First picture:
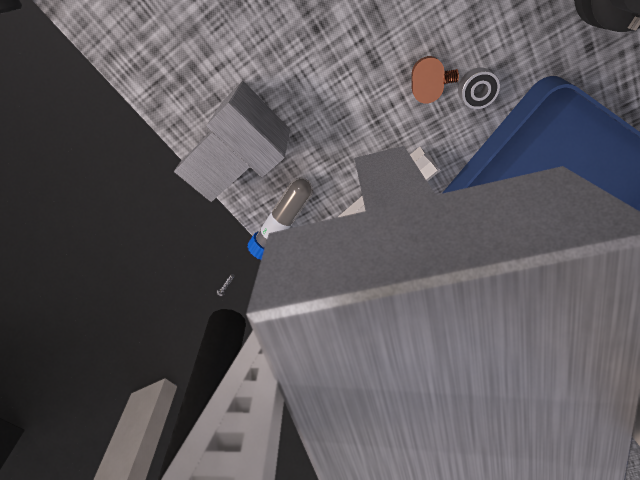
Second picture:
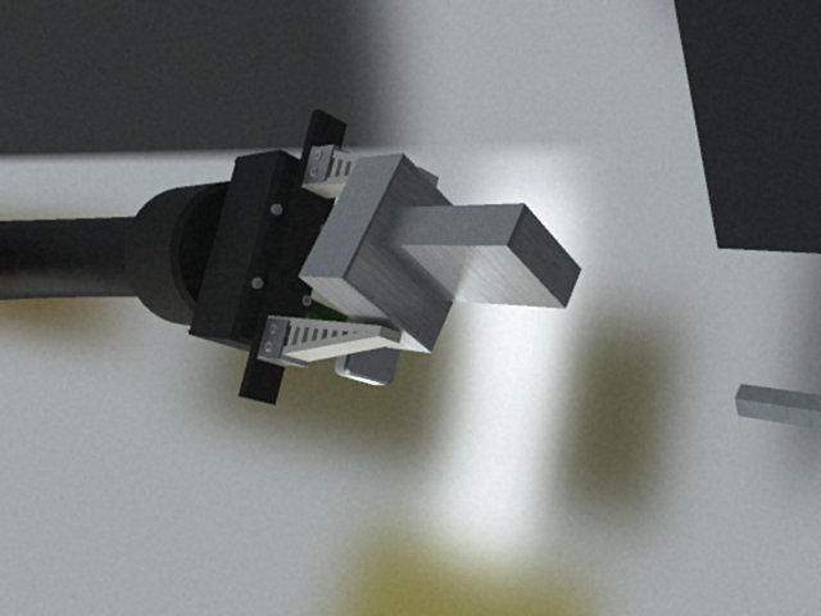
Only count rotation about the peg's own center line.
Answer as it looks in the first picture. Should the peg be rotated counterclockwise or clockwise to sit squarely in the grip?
Clockwise
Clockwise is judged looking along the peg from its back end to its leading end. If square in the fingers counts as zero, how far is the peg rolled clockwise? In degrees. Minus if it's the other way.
-15
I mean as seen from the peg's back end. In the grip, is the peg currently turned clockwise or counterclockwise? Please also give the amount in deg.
Counterclockwise, 15°
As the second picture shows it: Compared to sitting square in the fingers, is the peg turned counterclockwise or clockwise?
Clockwise
